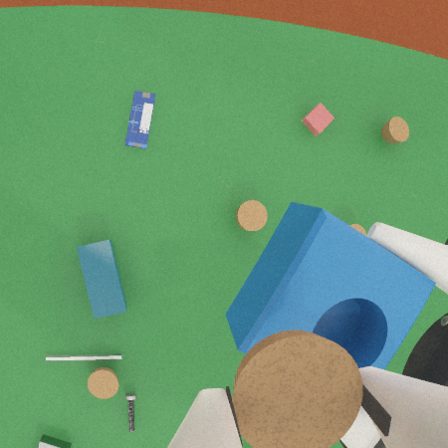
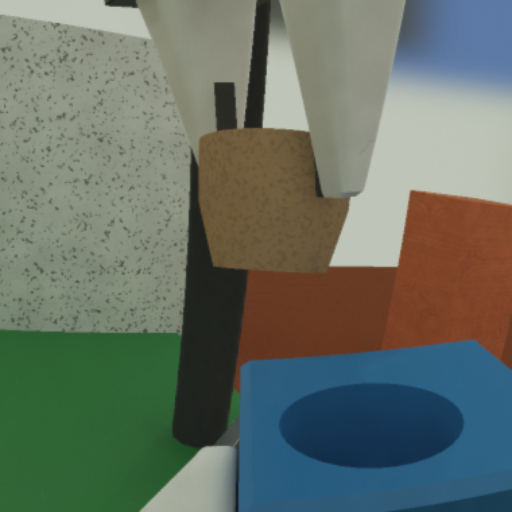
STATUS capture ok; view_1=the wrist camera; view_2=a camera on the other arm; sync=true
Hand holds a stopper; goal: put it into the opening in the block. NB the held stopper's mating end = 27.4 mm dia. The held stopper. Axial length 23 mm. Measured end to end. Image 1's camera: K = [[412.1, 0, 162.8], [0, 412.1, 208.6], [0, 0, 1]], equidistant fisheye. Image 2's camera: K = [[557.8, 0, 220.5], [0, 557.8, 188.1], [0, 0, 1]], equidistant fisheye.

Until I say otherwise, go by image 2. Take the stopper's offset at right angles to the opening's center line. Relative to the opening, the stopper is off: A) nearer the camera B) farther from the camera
B

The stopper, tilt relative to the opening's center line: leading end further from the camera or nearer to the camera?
nearer

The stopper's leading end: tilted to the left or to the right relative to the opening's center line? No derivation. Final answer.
left

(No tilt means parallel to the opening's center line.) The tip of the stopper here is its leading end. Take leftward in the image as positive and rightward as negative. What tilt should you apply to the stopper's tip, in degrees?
-5.6°

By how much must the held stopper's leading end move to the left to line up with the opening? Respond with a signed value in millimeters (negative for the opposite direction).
-16.3

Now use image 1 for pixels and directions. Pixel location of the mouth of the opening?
(350, 339)

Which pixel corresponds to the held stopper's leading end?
(283, 372)

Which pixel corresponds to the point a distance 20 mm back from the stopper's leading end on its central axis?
(297, 396)

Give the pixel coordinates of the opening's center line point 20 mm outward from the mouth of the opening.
(376, 364)

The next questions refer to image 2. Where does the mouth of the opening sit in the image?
(371, 419)

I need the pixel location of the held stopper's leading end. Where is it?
(269, 269)

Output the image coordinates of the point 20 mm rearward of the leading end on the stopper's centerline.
(276, 160)

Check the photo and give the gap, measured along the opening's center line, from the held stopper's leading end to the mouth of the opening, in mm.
19.4 mm

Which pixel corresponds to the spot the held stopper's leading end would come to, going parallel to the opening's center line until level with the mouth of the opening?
(274, 369)

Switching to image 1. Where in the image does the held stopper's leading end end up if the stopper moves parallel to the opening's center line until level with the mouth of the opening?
(268, 344)
